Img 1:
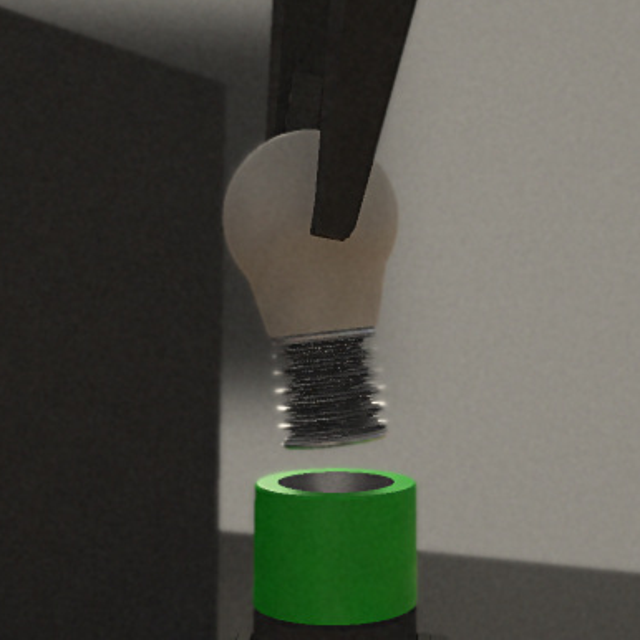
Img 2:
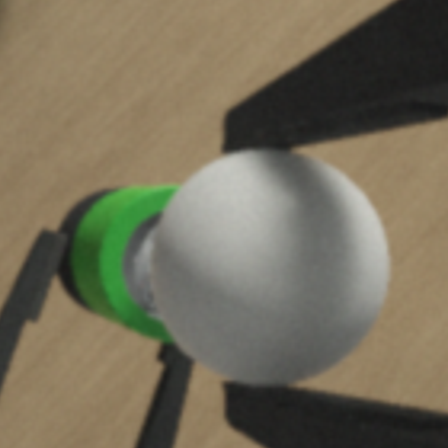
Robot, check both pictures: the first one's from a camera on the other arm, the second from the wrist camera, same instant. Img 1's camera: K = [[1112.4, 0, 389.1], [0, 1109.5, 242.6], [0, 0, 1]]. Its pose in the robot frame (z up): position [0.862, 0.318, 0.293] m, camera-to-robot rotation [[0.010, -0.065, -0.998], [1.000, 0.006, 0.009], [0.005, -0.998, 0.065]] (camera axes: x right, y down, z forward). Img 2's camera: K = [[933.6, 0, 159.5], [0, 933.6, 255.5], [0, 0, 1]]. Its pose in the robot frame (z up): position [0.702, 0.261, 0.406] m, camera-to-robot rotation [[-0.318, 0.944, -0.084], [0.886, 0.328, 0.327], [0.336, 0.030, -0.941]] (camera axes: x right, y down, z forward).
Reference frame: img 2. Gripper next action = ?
Swing the held bulb's rear end 3° down in the image and 6° away from the camera, pivoting on its leading end. Then push it straight in.
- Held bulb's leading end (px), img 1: [335, 442]
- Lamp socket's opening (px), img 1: [335, 481]
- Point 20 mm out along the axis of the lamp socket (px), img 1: [336, 350]
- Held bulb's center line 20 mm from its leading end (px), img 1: [321, 312]
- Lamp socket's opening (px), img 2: [175, 264]
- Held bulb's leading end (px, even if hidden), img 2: [188, 268]
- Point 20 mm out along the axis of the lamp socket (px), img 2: [225, 274]
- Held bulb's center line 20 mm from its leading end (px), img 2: [228, 268]
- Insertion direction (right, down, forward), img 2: [-0.33, -0.06, 0.94]
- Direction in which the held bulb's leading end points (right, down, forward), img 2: [-0.23, 0.02, 0.97]
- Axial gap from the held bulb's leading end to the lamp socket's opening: 6.1 mm
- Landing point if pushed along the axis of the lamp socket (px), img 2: [175, 266]
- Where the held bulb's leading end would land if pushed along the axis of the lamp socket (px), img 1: [335, 481]
